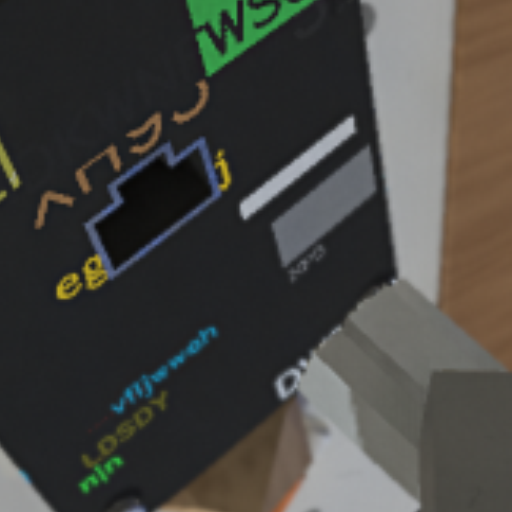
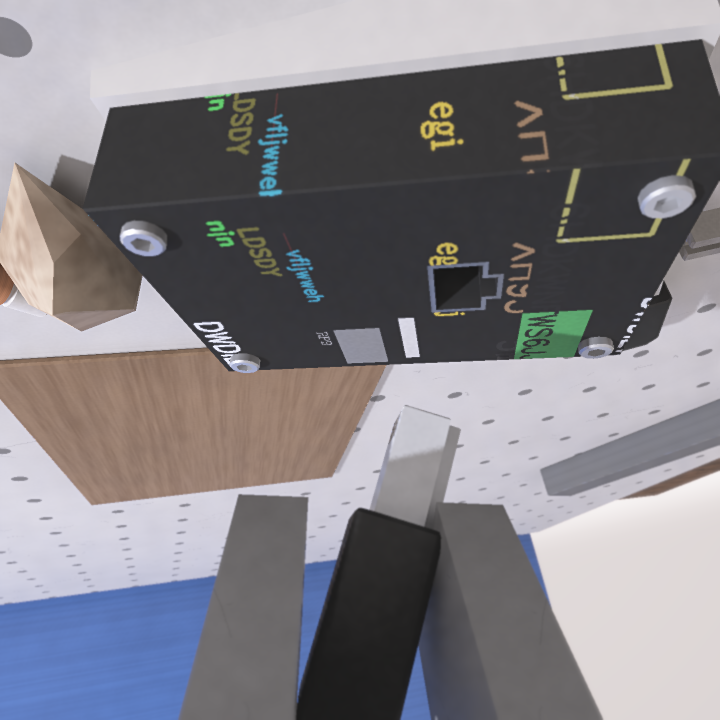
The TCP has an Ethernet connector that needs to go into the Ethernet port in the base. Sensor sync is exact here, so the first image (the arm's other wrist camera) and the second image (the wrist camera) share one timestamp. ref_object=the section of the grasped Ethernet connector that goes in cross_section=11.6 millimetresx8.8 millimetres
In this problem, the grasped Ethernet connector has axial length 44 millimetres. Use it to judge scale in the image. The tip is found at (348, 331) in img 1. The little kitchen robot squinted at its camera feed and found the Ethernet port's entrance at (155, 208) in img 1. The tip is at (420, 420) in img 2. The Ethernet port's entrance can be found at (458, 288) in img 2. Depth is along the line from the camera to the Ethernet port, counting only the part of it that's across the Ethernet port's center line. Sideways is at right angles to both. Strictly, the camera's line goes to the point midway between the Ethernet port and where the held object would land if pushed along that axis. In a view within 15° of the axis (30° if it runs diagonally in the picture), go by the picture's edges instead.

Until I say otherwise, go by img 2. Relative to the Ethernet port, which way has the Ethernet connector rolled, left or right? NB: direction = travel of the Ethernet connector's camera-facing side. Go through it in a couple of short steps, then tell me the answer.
Across its tip, its midline runs from (391, 411) to (450, 429)
Matched to the Ethernet port, that would run from (391, 413) to (450, 427)
So it's rolled about 14° right
=> right
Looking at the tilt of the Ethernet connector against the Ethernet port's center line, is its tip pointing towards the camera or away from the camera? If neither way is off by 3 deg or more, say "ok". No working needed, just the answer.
ok
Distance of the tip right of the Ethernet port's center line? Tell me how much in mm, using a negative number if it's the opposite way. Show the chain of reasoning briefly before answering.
Tip at (420, 420), Ethernet port at (458, 288)
Gap along the axis ≈ 18.5 mm
Pushed straight in, it lands at (418, 308)
Its miss has a component of 40.2 px left
Scale that way ≈ 6.61 px/mm
Offset = 40.2 / 6.61 = 6.1 mm
=> -6.1
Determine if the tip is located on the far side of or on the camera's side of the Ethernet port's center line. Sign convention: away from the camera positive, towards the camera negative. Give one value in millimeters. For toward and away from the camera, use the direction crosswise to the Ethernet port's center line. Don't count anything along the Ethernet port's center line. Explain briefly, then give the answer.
Img 2: tip at (420, 420), Ethernet port at (458, 288)
Img 1: tip at (348, 331), Ethernet port at (155, 208)
Let g be the gap along the axis, d the offset away from img 2's camera, and s the offset to the right in img 2
s ≈ -6.1 mm
In img 2 it looks 18.5 mm out along the axis: 0.86 g + 0.51 d + 0.02 s = 18.5
In img 1 it looks -3.1 mm across the axis (down is positive): -0.95 d - 0.31 s = -3.1
Solving: g = 18.5 mm, d = 5.3 mm
=> 5.3
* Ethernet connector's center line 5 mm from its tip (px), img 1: (391, 370)
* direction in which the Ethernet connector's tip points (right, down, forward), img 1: [-0.72, -0.59, 0.37]
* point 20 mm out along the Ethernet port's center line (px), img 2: (464, 417)
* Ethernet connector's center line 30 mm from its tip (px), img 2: (361, 640)
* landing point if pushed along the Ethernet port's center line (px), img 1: (213, 216)
